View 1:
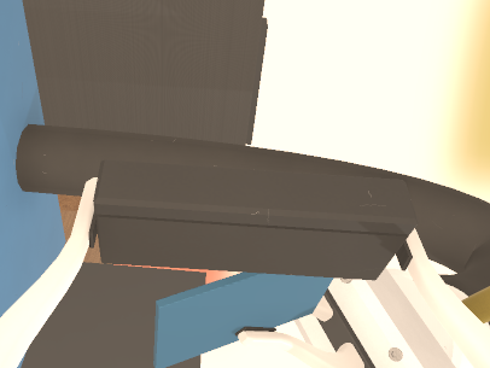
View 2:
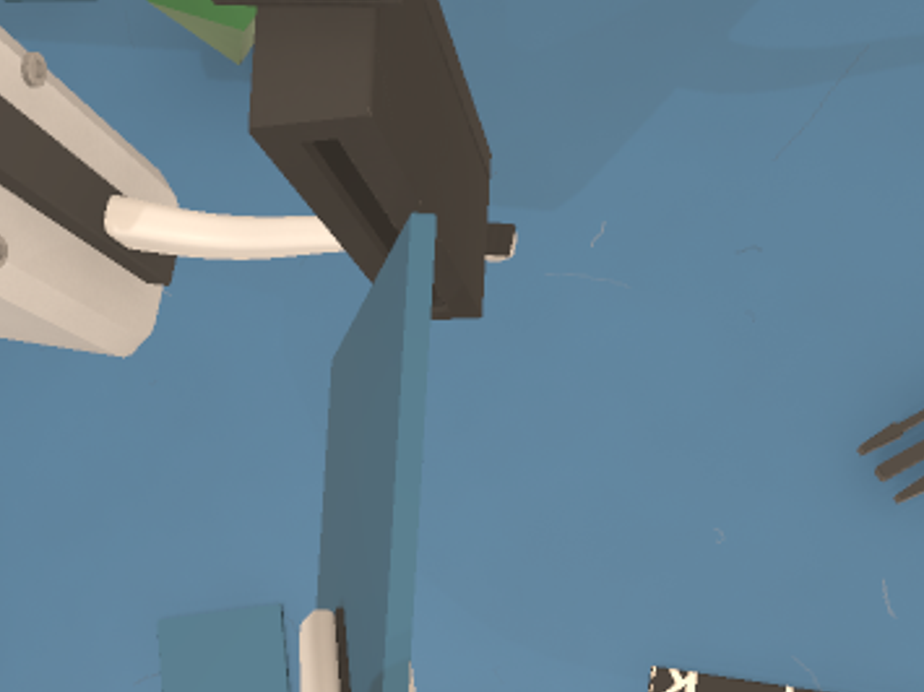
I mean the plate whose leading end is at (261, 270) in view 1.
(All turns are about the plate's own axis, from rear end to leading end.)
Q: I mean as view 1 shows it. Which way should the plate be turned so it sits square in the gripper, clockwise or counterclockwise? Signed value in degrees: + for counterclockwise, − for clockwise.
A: 0
